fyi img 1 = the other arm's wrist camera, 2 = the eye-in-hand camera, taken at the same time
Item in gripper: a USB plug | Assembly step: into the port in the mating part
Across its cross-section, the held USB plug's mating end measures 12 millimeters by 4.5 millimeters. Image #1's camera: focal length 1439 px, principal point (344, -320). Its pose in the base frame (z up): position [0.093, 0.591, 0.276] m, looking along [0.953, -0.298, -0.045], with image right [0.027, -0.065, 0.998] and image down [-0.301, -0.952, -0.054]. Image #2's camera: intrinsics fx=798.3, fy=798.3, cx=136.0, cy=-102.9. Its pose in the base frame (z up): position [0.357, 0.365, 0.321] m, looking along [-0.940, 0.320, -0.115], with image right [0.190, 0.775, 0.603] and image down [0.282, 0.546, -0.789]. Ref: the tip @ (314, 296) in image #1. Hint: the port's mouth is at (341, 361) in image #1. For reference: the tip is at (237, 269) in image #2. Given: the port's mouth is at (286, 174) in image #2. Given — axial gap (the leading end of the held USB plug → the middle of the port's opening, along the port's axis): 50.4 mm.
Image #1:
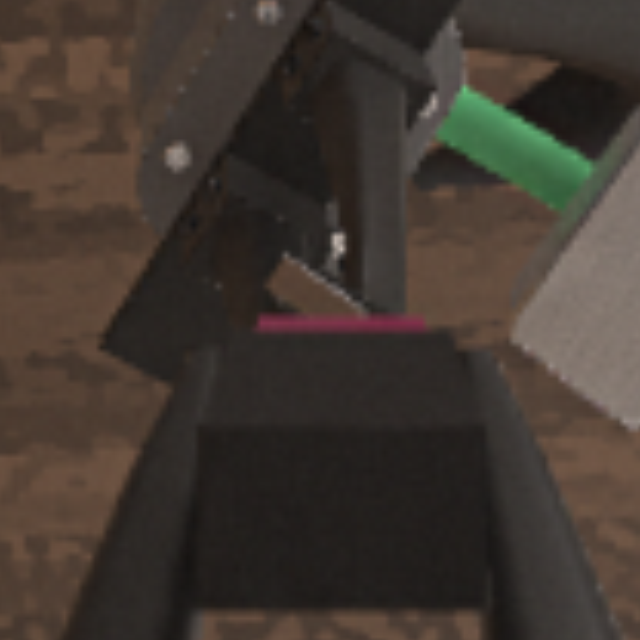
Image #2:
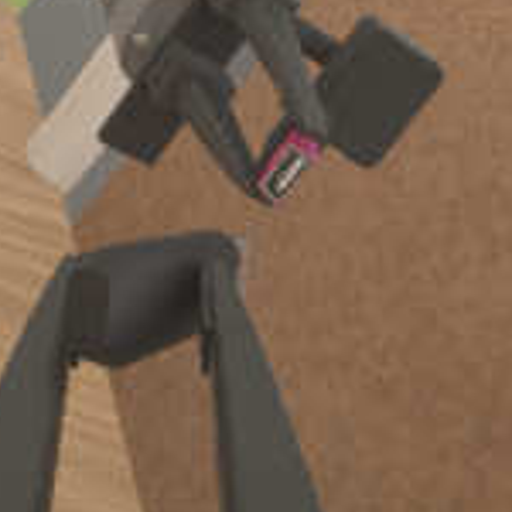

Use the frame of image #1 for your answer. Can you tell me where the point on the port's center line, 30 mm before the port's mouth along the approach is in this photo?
(341, 299)
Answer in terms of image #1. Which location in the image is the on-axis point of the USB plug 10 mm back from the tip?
(323, 313)
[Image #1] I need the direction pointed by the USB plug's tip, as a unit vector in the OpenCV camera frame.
[-0.09, -0.57, -0.82]
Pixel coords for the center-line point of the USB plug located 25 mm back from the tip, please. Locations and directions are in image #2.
(179, 286)
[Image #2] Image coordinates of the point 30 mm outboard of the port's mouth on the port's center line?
(273, 223)
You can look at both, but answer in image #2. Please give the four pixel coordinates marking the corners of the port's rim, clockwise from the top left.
(292, 148), (309, 161), (279, 200), (262, 187)
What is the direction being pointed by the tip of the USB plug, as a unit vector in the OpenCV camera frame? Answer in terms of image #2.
[0.48, 0.28, 0.83]
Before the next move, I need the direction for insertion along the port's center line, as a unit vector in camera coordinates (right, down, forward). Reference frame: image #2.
[0.27, -0.01, 0.96]
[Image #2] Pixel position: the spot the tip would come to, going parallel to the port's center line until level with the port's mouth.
(267, 176)
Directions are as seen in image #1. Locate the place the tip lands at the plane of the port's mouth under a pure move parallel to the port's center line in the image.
(304, 399)
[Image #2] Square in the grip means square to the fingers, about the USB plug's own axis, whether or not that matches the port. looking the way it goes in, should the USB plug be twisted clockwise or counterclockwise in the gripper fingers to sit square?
counterclockwise
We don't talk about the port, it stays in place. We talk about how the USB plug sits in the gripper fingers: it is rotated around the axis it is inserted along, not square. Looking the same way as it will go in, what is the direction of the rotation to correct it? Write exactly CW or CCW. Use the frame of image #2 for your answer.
CCW
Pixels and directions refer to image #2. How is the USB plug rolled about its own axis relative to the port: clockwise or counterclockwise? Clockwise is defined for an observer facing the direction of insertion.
Counterclockwise
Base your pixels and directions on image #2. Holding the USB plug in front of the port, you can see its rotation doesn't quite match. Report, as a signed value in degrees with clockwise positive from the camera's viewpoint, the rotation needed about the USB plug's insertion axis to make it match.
+33 degrees
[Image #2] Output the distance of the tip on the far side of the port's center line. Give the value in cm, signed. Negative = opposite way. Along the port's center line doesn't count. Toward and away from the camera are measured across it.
+0.21
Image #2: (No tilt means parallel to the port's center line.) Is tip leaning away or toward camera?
away
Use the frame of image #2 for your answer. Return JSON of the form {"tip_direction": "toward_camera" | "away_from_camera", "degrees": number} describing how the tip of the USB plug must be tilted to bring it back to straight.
{"tip_direction": "toward_camera", "degrees": 13}
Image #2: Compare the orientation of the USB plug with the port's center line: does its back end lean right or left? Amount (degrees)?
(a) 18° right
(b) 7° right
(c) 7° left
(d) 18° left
d
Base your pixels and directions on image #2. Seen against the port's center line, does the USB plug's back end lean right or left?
Left
